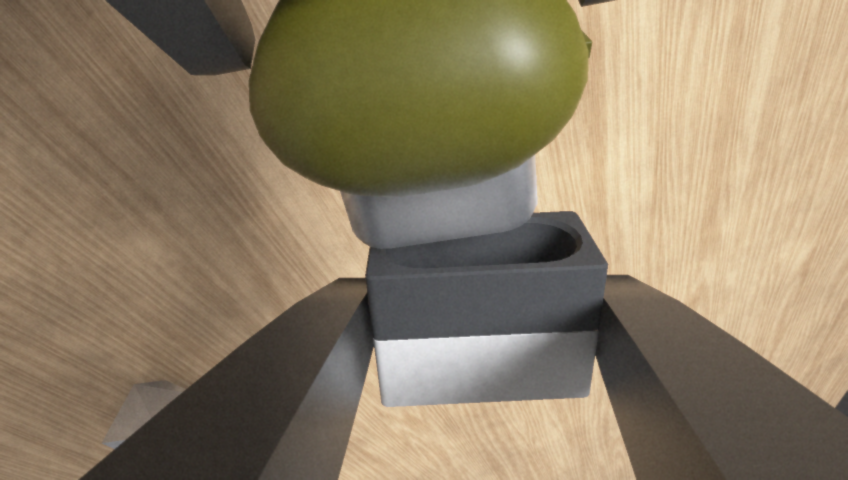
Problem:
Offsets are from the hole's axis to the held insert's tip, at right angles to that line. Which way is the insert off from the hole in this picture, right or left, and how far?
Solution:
Left, 6 mm
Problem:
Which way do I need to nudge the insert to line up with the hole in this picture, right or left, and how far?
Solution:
Right, 6 mm
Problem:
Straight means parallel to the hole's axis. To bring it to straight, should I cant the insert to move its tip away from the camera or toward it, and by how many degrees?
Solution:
Tip toward the camera, 8°
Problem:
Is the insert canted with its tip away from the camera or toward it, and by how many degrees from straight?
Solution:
Tip away from the camera, 8°
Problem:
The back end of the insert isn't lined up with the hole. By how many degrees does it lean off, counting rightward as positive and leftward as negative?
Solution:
-6°
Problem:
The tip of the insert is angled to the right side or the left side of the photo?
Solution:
It is angled to the right side.
